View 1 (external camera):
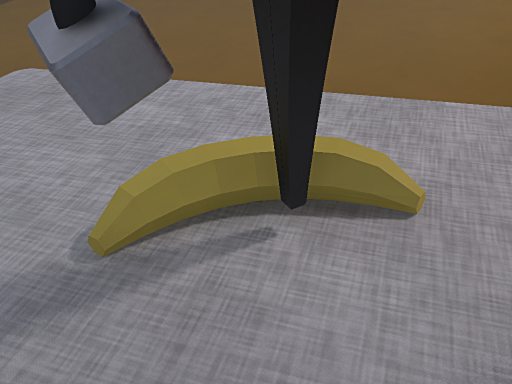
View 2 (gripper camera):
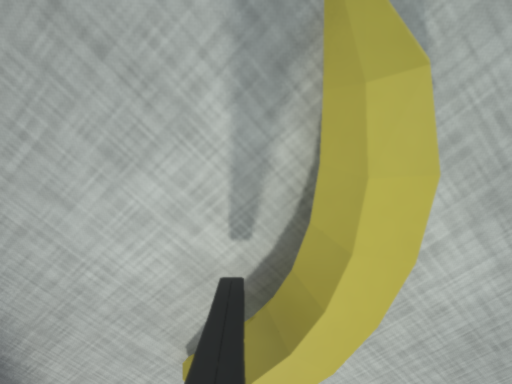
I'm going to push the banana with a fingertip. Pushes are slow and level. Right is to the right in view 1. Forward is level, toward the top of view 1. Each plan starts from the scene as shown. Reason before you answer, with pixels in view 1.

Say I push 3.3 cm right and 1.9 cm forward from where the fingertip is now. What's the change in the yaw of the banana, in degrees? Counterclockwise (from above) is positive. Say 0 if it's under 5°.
Center of mass: (255, 179)
Path: (293, 204) to (353, 181)
Looking along the push, its line passes 3.0 cm right of the center of mass.
Pushing on the right turns it counterclockwise.
Answer: 9

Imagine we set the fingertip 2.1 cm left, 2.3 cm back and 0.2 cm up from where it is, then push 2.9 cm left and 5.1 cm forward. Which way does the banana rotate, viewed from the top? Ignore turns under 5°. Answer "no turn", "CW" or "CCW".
Center of mass: (255, 179)
Path: (251, 231) to (199, 173)
Looking along the push, its line passes 2.4 cm left of the center of mass.
Pushing on the left turns it clockwise.
Answer: CW

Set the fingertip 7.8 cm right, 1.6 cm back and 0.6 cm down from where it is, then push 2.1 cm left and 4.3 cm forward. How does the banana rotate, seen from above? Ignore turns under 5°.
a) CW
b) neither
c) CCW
Center of mass: (255, 179)
Path: (460, 228) to (393, 180)
Looking along the push, its line passes 7.0 cm right of the center of mass.
Pushing on the right turns it counterclockwise.
Answer: c
